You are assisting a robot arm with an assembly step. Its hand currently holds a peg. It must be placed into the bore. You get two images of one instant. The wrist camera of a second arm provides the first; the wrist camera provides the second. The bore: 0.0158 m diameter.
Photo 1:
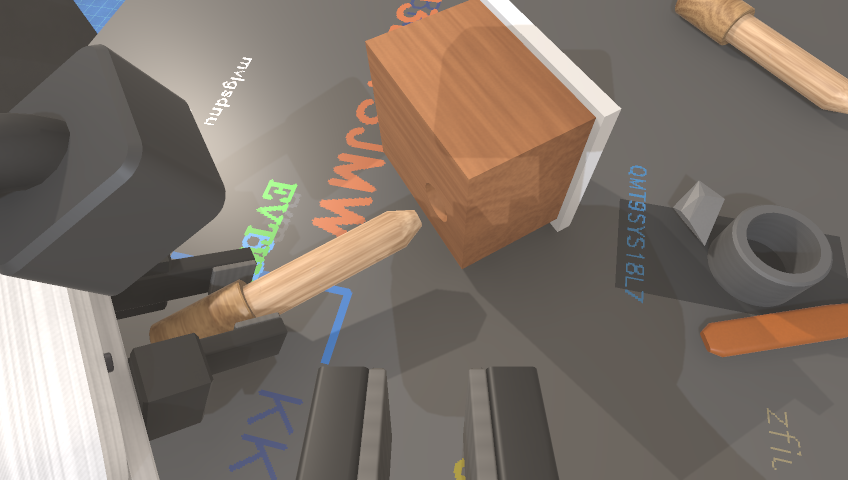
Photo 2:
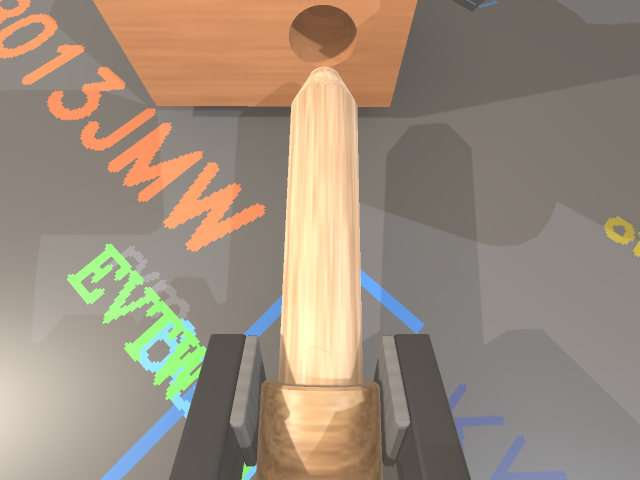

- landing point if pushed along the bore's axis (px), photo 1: [436, 208]

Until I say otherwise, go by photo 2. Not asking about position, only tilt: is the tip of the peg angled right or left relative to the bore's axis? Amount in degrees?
0°
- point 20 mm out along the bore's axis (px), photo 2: [322, 107]

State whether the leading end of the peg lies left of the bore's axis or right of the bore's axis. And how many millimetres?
right, 0.4 mm

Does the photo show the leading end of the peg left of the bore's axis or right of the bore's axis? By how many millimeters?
right, 0.4 mm

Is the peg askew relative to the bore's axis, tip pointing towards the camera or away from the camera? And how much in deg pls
towards, 4°
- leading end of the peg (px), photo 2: [324, 77]
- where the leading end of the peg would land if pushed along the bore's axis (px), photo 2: [324, 52]
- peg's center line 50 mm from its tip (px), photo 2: [321, 293]
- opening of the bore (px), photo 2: [323, 38]
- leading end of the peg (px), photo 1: [417, 217]
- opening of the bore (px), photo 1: [436, 202]

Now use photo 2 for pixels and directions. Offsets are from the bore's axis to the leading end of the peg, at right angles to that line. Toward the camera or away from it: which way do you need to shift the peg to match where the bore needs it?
Toward

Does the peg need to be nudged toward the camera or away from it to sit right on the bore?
Toward it
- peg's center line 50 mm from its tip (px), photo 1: [294, 283]
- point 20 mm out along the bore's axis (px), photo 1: [387, 226]

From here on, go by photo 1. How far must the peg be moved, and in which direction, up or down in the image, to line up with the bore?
2.1 mm up

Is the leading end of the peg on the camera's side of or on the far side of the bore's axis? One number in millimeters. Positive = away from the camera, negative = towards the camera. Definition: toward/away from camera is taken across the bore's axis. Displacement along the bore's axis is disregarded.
2.9

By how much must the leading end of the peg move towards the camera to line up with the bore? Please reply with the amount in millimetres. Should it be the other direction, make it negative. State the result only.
2.9
